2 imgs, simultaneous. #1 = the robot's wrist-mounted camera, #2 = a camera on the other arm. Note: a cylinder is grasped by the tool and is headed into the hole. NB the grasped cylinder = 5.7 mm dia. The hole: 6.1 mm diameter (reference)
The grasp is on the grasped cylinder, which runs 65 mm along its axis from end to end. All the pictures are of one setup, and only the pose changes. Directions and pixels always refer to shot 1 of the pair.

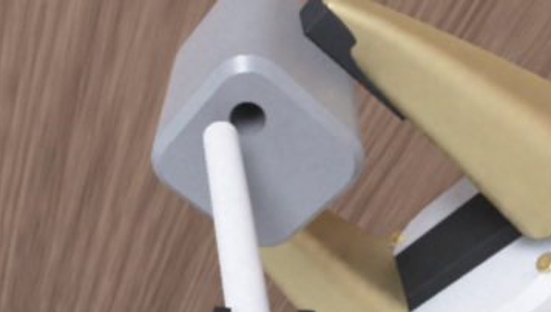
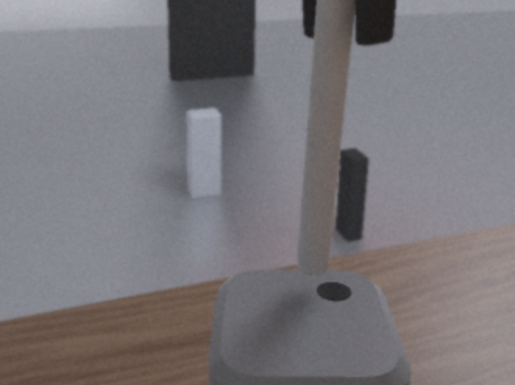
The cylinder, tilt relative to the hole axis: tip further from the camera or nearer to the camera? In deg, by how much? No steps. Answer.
4.4° nearer
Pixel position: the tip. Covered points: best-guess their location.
(220, 134)
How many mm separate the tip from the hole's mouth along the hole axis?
3 mm

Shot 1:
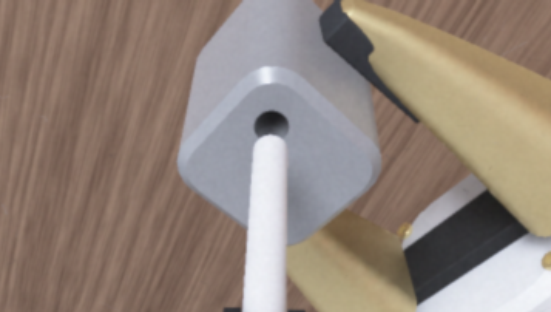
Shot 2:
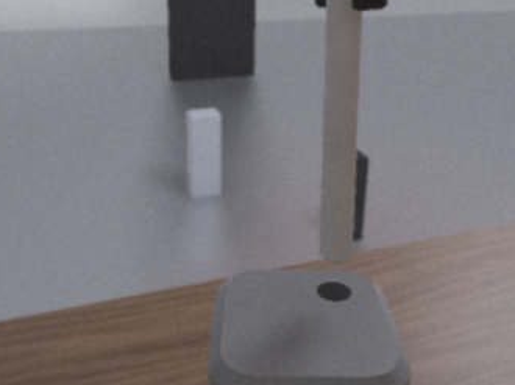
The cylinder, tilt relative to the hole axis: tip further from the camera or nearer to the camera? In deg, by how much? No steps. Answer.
0.0°
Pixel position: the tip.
(270, 148)
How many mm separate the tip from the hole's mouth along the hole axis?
7 mm

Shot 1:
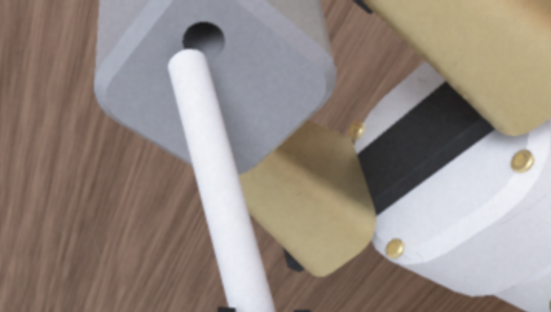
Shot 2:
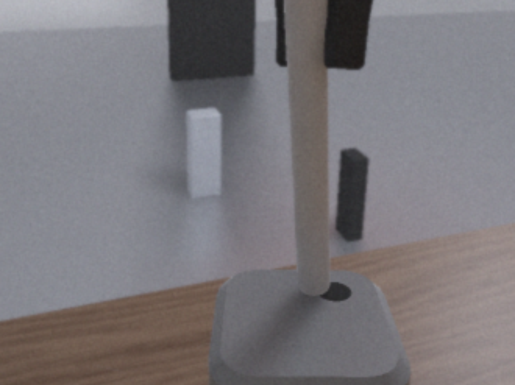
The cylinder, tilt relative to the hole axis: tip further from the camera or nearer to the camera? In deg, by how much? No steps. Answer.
14.2° nearer
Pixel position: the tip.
(186, 60)
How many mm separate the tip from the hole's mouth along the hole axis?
1 mm

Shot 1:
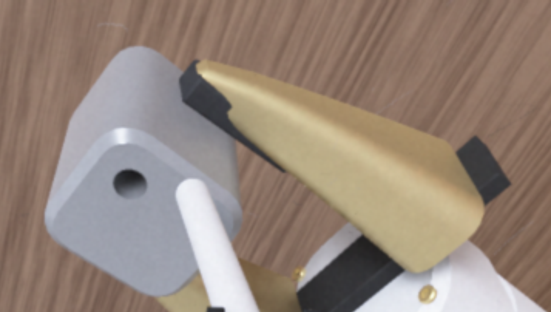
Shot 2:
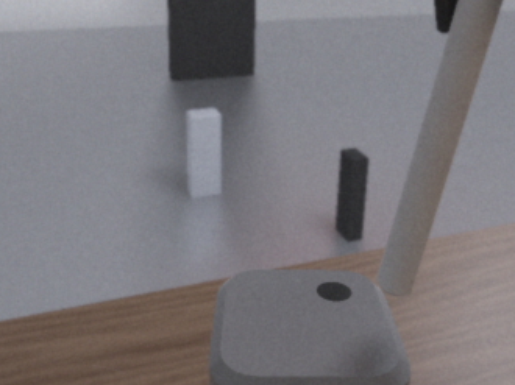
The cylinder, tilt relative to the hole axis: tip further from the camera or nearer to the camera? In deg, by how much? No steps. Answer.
8.0° further
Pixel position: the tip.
(191, 192)
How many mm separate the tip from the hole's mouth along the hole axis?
5 mm

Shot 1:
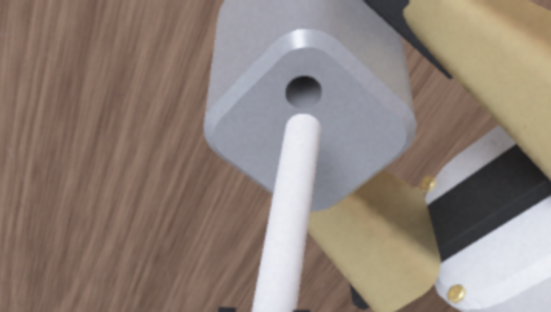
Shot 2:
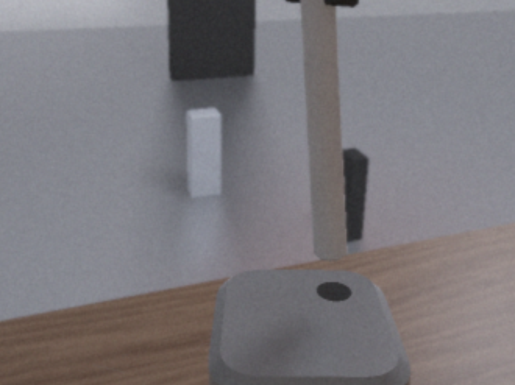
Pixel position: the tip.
(303, 126)
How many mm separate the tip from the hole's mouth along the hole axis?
7 mm

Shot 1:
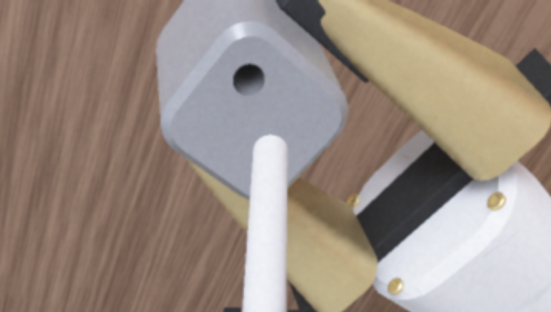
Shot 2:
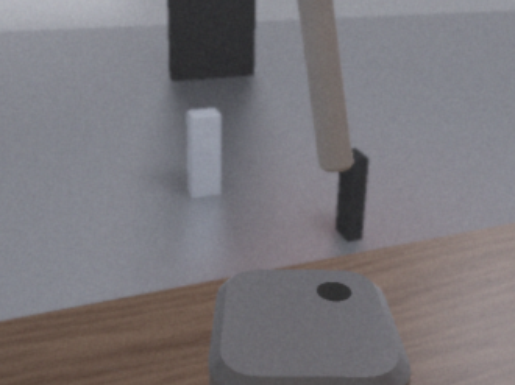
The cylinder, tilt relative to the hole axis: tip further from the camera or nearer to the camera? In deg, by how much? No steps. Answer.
0.6° nearer
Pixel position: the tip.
(270, 148)
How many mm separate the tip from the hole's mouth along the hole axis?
23 mm
